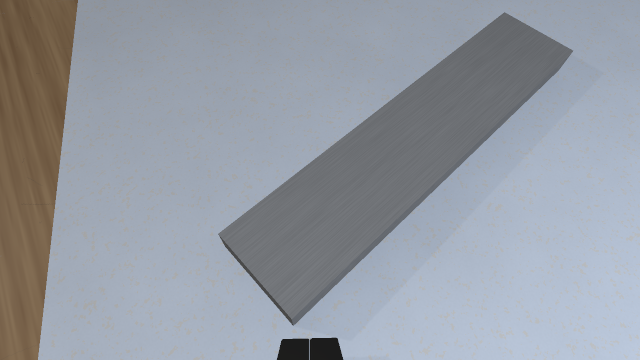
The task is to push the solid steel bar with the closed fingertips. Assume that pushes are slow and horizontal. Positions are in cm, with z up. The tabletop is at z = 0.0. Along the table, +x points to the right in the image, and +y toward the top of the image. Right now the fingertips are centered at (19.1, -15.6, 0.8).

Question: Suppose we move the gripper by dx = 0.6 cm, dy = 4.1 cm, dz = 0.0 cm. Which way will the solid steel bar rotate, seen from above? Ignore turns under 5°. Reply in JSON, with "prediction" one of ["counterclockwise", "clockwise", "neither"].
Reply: {"prediction": "clockwise"}

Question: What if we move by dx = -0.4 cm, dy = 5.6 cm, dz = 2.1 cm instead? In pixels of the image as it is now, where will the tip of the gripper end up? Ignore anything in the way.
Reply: (300, 181)
